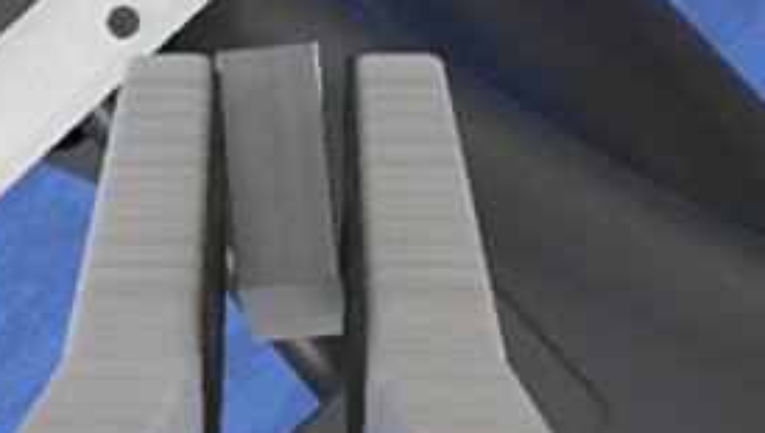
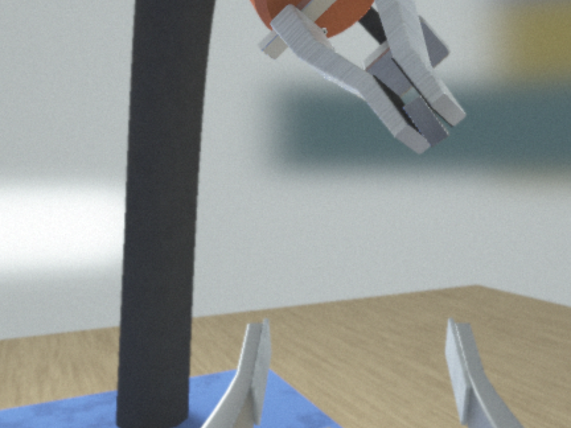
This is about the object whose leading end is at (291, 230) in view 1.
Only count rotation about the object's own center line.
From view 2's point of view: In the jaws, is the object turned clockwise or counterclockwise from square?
Clockwise
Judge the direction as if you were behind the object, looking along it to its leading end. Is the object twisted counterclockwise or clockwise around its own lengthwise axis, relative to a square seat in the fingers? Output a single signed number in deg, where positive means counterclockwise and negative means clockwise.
5
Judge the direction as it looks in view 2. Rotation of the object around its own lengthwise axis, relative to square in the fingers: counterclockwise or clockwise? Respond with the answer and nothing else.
Clockwise
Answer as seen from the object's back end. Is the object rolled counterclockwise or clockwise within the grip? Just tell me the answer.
Counterclockwise
